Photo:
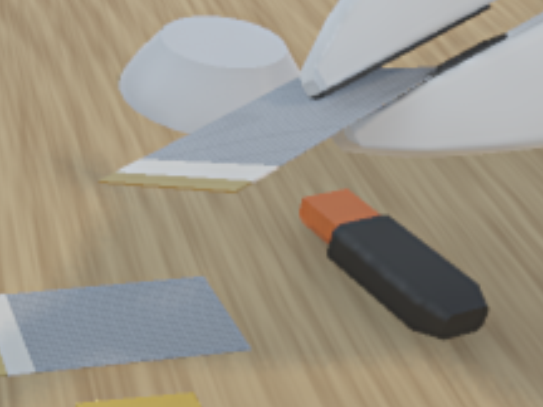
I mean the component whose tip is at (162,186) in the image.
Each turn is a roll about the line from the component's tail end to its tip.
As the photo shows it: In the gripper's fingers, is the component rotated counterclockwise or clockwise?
clockwise
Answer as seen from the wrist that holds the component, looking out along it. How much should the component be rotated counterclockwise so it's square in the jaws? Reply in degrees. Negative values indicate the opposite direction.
-21.3
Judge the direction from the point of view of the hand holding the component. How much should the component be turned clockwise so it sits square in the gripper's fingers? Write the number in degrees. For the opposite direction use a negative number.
21.3
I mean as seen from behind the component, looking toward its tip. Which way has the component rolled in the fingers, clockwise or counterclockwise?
counterclockwise
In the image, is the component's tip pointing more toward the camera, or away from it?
toward
